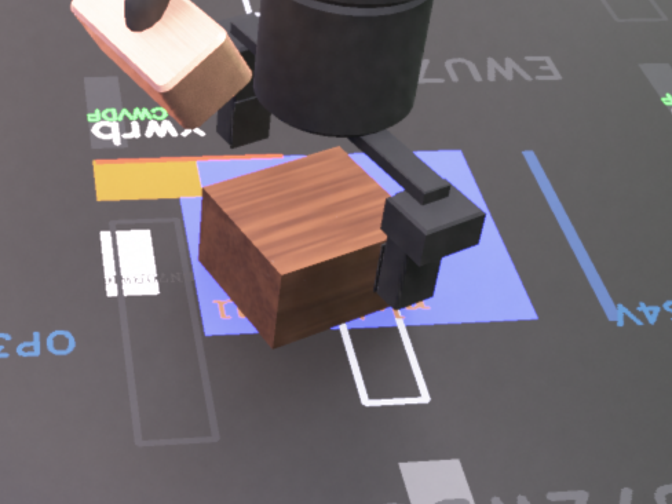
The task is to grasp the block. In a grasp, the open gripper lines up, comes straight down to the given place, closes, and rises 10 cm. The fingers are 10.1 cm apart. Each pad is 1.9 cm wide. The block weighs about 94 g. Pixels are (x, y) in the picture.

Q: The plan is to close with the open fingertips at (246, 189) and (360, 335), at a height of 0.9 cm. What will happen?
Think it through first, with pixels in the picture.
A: Way in: clear.
The fingers overlap it by 3.0 cm from their tips.
Width at the pads: 6.1 cm
Once gripped, the pads press on it head-on.
Weight: about 94 g
Center of mass: (307, 244), 0.0 cm horizontally from the middle of where it's gripped
The pads can hold that.
Answer: It's held firmly, and lifts cleanly.
